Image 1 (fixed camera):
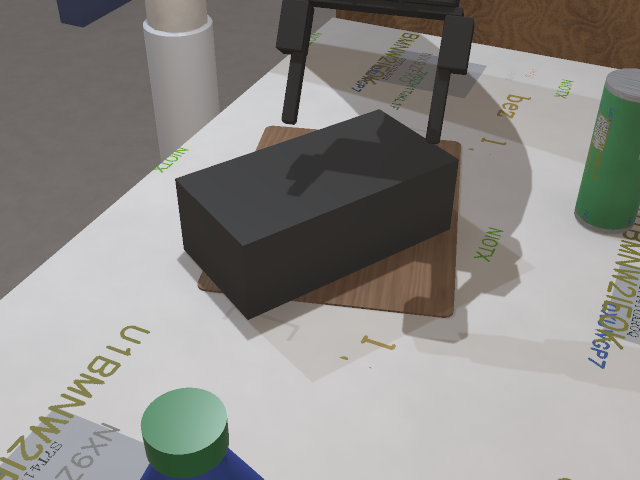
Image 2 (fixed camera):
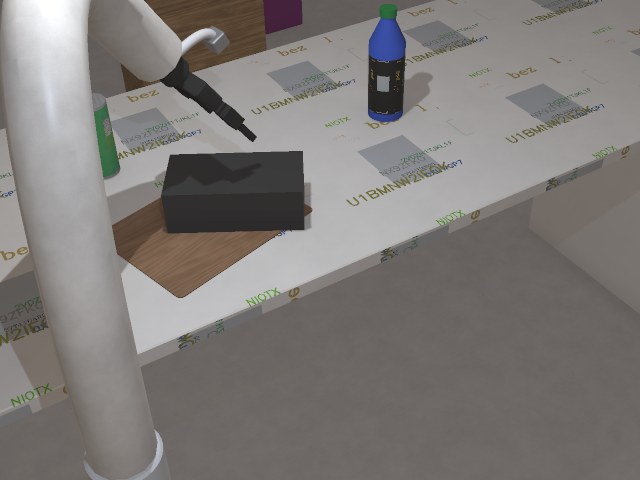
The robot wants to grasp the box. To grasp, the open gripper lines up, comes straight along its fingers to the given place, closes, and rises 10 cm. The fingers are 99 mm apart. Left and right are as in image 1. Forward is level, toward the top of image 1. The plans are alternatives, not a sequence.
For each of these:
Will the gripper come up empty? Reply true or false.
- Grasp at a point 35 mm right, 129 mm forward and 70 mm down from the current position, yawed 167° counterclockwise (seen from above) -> true
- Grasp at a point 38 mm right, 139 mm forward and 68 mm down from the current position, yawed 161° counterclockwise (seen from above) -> true
